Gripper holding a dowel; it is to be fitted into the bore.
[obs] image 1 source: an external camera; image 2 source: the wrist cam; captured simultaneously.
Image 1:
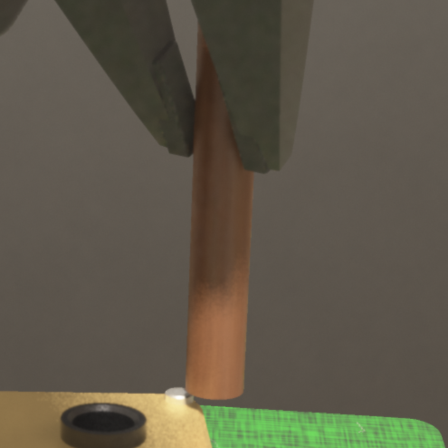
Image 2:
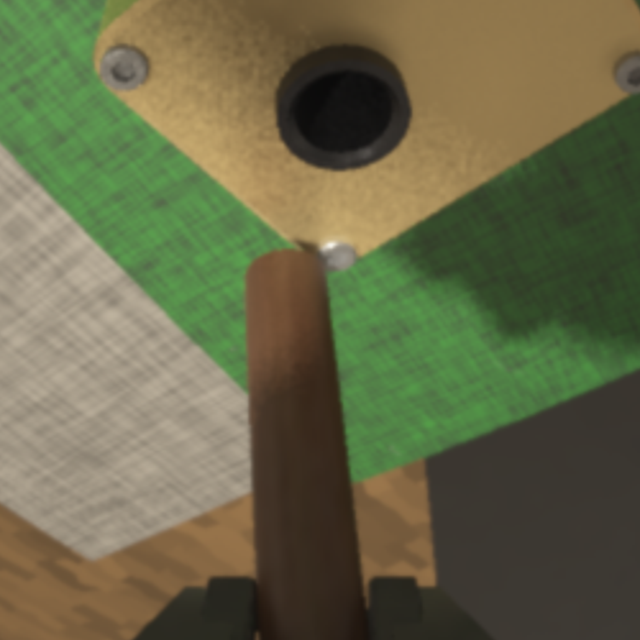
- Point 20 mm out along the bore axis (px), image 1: [104, 333]
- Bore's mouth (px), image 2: [344, 118]
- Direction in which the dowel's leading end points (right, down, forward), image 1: [0.01, 0.96, 0.27]
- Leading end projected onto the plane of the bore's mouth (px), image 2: [285, 278]
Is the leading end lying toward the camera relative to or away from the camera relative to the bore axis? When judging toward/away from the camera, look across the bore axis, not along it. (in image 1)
Away
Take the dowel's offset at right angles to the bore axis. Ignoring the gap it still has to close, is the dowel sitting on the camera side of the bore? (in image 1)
No
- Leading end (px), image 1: [214, 389]
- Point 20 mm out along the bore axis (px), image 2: [361, 209]
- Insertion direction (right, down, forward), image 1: [0.01, 0.96, 0.27]
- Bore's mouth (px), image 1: [103, 418]
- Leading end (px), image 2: [285, 278]
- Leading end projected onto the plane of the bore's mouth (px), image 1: [214, 389]
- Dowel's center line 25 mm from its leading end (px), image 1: [218, 288]
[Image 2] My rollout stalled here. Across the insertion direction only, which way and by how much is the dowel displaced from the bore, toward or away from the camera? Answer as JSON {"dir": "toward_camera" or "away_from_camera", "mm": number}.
{"dir": "away_from_camera", "mm": 31}
